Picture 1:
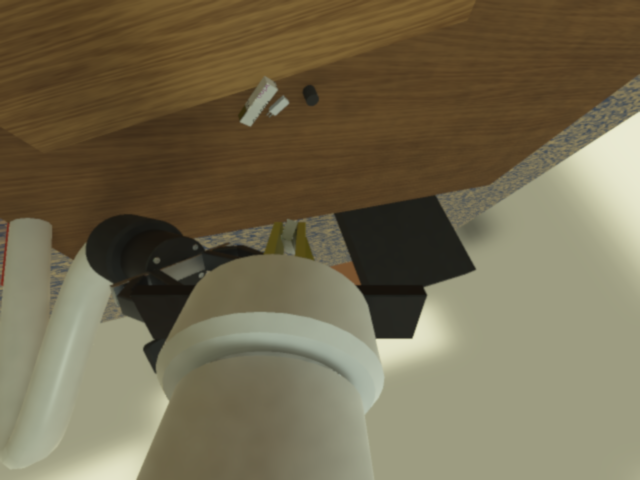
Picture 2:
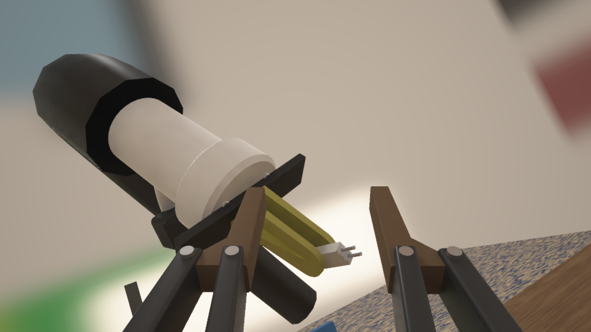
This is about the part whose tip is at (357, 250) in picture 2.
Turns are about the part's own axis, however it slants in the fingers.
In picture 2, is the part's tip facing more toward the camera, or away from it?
toward

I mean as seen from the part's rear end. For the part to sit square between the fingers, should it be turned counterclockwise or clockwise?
counterclockwise

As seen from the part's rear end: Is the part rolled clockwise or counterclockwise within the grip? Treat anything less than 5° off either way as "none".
clockwise

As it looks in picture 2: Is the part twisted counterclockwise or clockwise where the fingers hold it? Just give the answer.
counterclockwise
